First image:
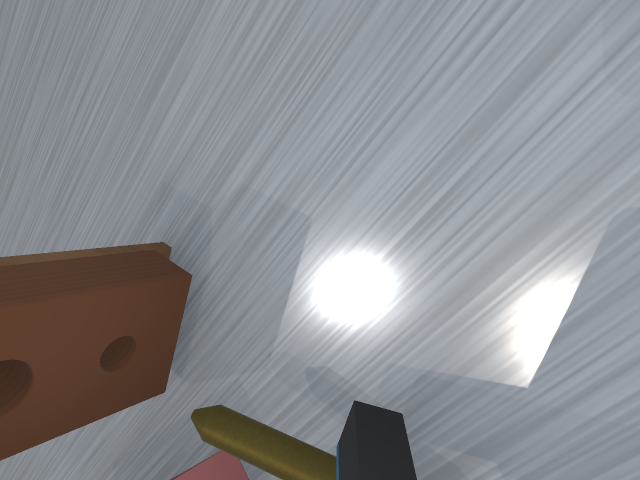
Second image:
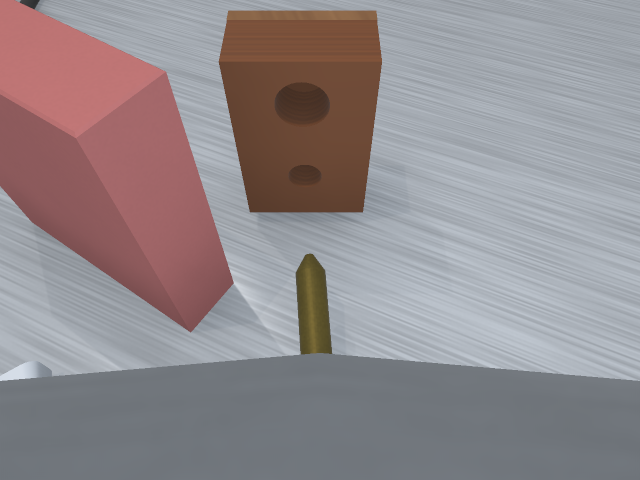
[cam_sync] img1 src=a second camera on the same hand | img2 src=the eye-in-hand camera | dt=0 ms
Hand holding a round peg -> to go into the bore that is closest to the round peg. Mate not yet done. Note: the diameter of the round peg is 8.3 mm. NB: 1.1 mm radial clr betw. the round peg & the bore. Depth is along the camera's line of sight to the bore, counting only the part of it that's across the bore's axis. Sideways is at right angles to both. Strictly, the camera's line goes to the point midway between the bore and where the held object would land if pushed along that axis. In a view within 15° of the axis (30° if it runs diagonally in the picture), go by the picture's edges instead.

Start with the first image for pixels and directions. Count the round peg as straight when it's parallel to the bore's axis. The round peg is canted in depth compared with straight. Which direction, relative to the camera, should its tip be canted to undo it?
Away from the camera
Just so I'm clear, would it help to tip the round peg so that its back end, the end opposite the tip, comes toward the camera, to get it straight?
Yes
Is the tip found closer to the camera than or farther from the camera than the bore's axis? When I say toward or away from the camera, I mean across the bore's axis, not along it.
closer
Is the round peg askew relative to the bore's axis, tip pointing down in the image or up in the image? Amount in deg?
down, 14°
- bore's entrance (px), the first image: (119, 354)
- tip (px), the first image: (193, 414)
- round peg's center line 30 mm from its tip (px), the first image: (315, 470)
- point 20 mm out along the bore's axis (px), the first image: (167, 397)
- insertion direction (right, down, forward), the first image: [-0.78, -0.39, 0.49]
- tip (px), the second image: (309, 254)
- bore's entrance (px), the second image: (305, 176)
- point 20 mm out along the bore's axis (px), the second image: (303, 227)
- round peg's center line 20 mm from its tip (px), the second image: (314, 326)
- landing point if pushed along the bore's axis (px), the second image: (310, 176)
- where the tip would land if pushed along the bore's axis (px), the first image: (120, 348)
